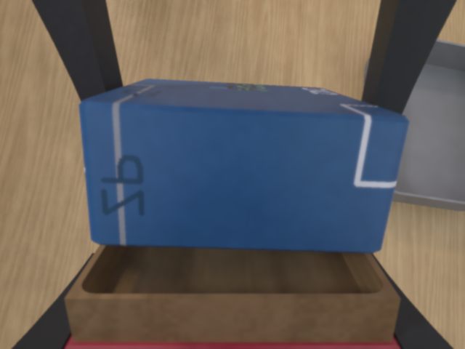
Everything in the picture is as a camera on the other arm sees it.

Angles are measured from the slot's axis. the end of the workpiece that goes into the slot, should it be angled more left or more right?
right
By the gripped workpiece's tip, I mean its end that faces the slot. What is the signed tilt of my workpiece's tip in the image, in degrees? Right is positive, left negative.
-3°
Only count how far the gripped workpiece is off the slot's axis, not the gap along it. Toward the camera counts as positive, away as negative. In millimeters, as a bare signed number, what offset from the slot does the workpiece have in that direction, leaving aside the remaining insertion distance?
-3
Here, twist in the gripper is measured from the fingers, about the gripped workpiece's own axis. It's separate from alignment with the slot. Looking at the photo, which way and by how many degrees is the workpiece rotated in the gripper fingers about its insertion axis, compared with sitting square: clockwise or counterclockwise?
counterclockwise, 7°
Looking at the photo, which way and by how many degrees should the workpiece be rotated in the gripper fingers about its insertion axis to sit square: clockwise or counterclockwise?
clockwise, 7°
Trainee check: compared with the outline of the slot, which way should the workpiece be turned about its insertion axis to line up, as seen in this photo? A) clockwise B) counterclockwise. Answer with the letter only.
A
